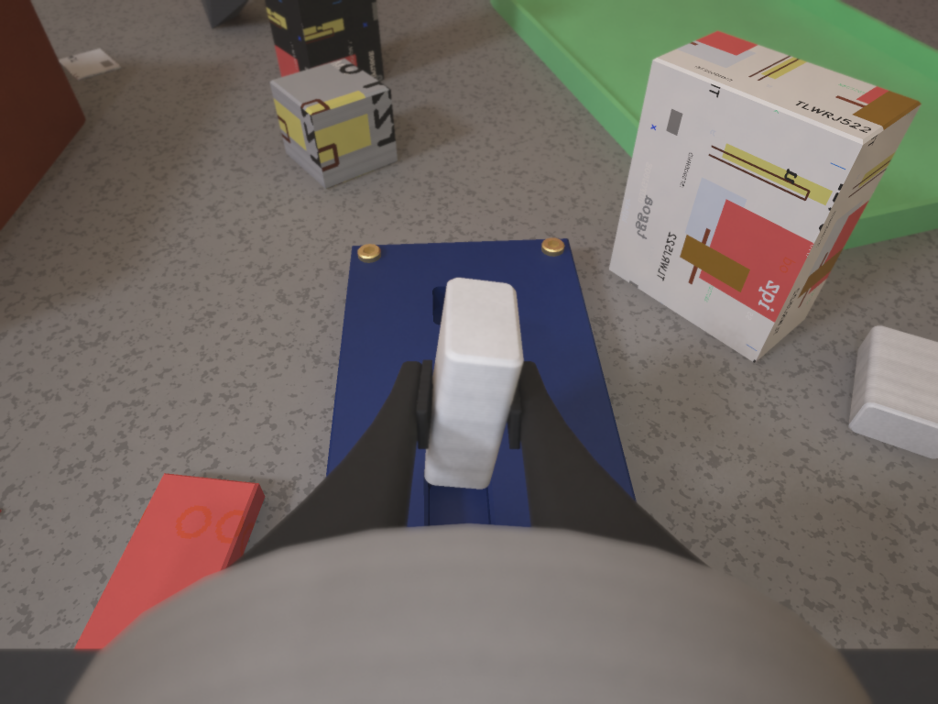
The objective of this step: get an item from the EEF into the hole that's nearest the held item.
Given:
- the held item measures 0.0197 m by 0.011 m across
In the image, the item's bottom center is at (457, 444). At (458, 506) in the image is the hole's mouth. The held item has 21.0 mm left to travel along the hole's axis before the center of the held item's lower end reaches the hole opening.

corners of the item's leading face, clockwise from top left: (432, 404), (482, 409), (485, 488), (428, 483)
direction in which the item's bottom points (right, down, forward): [-0.15, 0.75, 0.65]
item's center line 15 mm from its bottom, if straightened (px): (455, 390)
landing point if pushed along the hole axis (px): (458, 503)
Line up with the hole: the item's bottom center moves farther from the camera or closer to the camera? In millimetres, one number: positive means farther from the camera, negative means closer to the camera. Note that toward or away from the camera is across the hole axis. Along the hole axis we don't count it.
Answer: -0.5
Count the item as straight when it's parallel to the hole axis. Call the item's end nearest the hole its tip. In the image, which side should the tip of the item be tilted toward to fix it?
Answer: Right
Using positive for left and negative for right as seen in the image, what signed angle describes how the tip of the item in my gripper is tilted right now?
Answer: 9°
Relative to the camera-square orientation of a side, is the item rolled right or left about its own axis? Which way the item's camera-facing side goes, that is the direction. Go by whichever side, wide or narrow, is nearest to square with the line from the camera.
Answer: right
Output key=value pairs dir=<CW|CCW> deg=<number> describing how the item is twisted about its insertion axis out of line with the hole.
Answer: dir=CW deg=3
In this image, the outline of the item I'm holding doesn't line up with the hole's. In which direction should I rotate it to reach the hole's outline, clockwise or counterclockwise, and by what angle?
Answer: Counterclockwise, 3°.
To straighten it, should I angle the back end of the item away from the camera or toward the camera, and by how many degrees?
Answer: Toward the camera, 6 degrees
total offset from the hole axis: 0.5 mm
